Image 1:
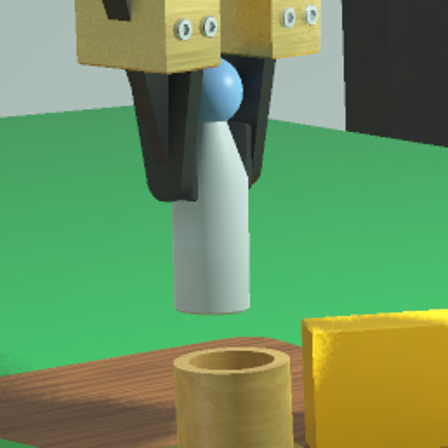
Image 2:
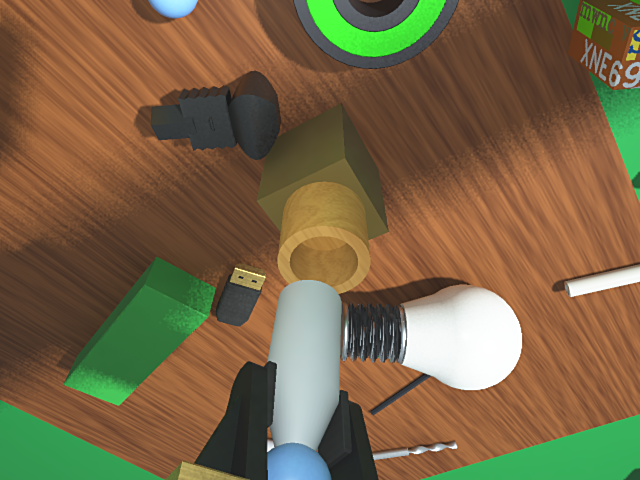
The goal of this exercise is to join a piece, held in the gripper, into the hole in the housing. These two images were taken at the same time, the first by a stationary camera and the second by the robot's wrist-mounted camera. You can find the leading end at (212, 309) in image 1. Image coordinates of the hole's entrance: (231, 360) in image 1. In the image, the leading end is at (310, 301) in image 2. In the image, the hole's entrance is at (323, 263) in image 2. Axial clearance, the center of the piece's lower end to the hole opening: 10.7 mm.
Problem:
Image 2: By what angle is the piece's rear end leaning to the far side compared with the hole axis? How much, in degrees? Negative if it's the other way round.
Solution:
-1.6
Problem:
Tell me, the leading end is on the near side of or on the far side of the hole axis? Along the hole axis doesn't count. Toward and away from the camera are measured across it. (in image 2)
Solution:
far side
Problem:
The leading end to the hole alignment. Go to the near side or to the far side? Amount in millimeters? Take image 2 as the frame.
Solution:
4.2 mm to the near side
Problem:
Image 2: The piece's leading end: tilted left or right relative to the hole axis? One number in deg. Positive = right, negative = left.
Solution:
2.5
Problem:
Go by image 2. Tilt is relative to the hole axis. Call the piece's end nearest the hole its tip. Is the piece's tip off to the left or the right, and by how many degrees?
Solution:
The right, 2.5°
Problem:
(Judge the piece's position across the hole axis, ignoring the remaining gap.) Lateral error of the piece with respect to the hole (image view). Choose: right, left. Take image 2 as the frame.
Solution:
Left
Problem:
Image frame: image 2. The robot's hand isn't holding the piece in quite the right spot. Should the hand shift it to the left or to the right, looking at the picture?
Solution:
It should shift it to the right.
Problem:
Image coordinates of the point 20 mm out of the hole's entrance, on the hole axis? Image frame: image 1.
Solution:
(227, 270)
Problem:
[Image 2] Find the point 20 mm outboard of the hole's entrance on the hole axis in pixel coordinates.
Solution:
(323, 318)
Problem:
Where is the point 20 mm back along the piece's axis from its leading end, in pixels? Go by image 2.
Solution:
(303, 364)
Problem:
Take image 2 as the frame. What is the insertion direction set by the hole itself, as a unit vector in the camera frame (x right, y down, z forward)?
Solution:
[0.01, -0.63, 0.78]
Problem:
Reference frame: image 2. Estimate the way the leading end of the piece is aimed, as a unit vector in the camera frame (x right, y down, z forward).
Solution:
[0.05, -0.60, 0.79]
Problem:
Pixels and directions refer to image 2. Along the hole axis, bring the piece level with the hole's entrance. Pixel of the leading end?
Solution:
(311, 273)
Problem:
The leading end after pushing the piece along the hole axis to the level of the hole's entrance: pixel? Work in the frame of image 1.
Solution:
(214, 356)
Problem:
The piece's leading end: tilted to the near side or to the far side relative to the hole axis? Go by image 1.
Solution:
near side
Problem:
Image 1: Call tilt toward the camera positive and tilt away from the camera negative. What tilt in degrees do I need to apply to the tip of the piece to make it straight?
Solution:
-2.3°
